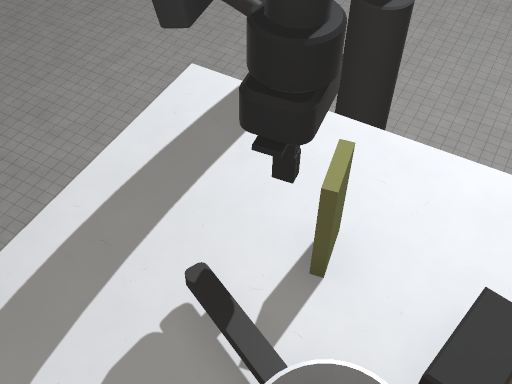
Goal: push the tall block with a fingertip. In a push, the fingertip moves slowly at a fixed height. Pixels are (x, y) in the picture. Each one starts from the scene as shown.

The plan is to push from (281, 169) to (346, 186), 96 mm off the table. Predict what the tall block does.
It starts to tip over.

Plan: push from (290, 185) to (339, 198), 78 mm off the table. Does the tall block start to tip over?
Yes
